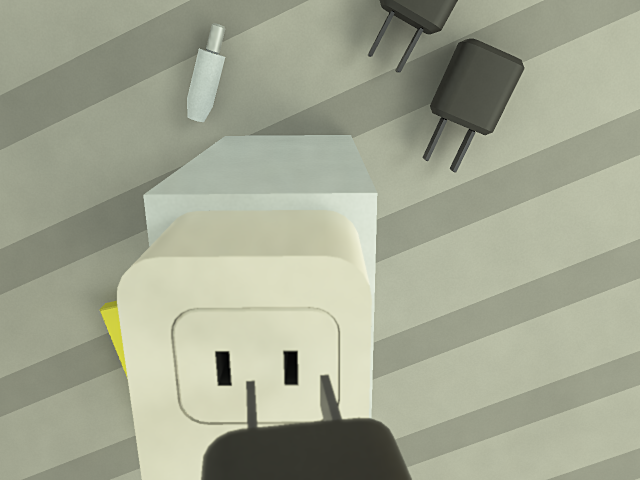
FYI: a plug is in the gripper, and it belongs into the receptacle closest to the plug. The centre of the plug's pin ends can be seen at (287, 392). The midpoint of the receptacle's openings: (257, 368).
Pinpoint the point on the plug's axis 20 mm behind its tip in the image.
(301, 474)
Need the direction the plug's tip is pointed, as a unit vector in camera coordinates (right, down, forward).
[-0.15, -0.31, 0.94]
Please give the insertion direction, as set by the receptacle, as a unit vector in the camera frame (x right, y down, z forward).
[0.00, -0.31, 0.95]
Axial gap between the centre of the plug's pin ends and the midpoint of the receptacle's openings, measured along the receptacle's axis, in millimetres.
7.9 mm
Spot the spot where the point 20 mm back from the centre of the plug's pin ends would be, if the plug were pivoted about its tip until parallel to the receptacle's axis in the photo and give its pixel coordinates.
(279, 476)
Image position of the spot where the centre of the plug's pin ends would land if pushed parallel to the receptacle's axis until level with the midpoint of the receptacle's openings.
(290, 368)
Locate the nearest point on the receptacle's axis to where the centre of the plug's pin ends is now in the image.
(252, 392)
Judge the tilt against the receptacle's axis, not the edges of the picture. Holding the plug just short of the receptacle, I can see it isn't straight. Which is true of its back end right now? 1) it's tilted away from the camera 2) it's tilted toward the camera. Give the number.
2
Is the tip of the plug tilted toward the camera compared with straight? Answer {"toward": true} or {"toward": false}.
{"toward": false}
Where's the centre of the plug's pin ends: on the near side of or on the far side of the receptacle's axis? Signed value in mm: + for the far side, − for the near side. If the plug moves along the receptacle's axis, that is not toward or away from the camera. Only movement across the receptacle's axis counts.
-1.1
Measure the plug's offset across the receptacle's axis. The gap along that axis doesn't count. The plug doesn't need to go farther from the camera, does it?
Yes, it does.
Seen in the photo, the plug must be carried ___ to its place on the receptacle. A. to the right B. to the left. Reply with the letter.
B
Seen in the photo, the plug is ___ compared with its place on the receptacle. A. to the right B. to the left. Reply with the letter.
A
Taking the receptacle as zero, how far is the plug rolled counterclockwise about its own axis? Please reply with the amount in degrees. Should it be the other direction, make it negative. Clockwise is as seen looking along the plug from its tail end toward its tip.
0
